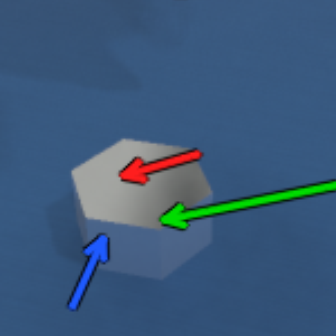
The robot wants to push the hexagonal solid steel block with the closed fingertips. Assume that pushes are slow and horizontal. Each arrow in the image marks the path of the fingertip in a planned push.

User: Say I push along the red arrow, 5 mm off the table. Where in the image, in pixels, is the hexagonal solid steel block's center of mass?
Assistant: (141, 207)

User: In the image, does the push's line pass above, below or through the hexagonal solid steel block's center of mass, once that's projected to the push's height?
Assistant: Above it

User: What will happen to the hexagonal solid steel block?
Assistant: It slides, and turns counterclockwise by about 15° (seen from above).
